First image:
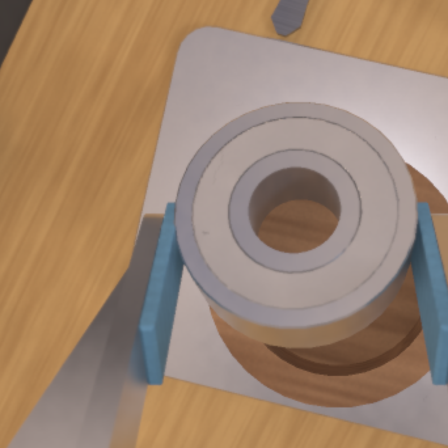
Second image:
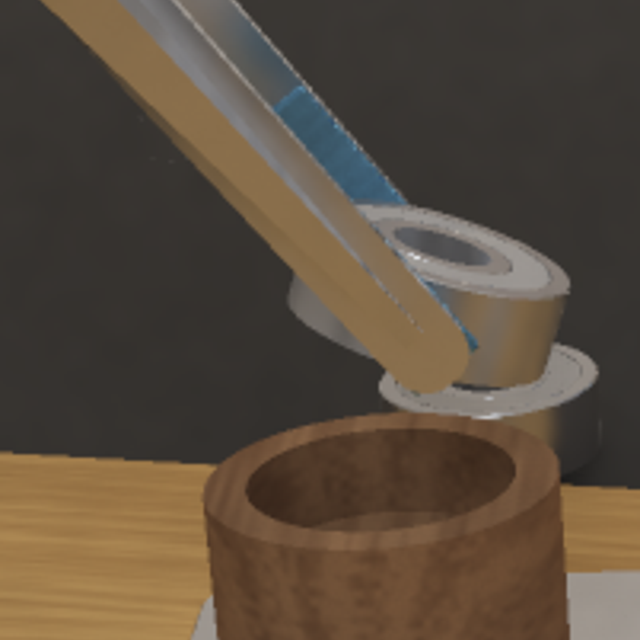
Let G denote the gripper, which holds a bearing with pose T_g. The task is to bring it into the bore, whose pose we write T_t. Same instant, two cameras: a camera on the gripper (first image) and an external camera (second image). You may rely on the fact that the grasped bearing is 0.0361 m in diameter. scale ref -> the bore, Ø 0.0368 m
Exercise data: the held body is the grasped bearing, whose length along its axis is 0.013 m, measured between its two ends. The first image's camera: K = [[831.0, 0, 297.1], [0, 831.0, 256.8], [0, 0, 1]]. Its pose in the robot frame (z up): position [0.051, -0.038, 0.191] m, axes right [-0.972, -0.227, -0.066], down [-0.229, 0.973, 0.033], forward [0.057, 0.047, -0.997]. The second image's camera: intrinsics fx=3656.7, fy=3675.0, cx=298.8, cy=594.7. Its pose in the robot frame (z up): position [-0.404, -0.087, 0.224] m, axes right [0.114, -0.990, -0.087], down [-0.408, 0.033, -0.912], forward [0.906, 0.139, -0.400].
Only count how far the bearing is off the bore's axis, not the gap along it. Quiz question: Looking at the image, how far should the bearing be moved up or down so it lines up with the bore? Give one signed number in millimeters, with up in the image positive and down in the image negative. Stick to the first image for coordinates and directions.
-7.0 mm

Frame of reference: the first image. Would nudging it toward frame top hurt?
Yes

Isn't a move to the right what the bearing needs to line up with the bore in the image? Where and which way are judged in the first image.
Yes

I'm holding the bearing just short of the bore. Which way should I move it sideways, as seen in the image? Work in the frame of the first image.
Right.

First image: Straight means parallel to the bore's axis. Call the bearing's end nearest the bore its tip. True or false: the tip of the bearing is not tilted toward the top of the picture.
True

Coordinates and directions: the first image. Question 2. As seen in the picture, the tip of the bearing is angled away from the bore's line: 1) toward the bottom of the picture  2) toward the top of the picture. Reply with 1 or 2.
1
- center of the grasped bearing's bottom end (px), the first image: [300, 238]
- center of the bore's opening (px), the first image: [336, 276]
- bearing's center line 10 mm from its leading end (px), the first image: [295, 215]
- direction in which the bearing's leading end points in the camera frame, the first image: [0.07, 0.32, 0.94]
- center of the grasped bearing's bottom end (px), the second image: [416, 333]
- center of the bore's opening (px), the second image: [380, 478]
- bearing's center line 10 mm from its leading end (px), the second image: [436, 264]
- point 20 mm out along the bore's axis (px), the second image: [368, 338]
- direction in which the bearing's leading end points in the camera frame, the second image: [-0.27, 0.90, 0.34]
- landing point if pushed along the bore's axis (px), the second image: [425, 457]
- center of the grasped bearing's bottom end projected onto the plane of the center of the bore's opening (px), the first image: [306, 237]

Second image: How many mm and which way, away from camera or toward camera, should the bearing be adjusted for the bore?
6.3 mm toward the camera.

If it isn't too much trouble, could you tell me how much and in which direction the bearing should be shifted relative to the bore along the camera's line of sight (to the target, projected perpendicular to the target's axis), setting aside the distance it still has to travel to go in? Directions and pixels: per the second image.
6.3 mm toward the camera
